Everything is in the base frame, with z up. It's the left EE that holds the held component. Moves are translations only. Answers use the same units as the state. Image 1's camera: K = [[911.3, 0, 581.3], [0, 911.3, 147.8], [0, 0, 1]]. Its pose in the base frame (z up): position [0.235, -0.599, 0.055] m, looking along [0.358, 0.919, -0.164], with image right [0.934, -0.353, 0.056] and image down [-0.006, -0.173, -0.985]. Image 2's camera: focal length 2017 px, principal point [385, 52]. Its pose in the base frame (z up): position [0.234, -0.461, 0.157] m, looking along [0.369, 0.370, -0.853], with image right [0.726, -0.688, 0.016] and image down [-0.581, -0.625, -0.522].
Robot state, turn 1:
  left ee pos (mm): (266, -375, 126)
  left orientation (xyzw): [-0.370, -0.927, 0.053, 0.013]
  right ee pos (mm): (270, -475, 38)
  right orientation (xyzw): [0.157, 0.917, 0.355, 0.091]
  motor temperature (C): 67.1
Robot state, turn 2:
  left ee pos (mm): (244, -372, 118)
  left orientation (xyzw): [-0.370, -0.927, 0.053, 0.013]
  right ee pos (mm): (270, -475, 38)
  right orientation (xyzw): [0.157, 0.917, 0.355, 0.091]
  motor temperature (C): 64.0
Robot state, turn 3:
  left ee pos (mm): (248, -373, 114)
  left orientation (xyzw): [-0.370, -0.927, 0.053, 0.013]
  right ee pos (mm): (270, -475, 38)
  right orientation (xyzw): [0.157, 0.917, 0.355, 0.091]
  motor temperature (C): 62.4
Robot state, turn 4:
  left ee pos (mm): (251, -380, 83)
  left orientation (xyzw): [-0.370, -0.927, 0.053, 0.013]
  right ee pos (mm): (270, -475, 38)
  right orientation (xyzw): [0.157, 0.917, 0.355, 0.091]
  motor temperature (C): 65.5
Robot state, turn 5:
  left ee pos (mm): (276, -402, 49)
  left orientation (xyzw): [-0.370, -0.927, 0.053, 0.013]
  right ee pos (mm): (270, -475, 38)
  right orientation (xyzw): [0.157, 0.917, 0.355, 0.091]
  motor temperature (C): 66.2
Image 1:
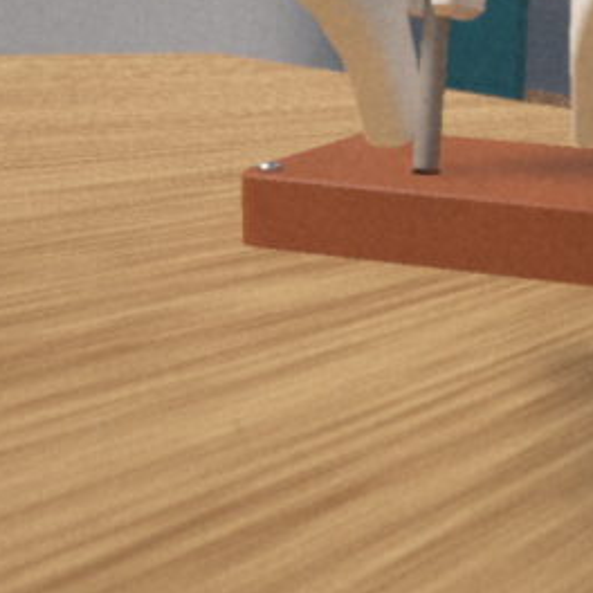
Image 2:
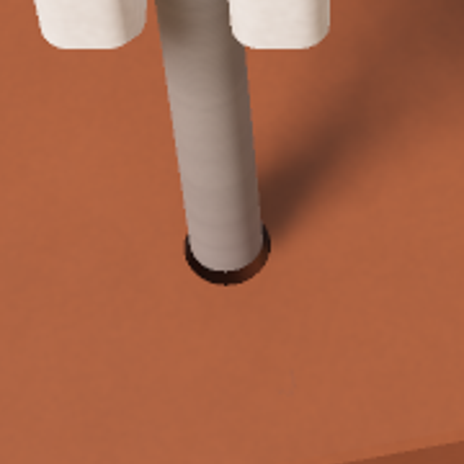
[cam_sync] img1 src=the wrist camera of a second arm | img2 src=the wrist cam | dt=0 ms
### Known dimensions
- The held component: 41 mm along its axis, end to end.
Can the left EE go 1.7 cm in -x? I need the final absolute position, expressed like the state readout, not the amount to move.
(259, -402, 49)
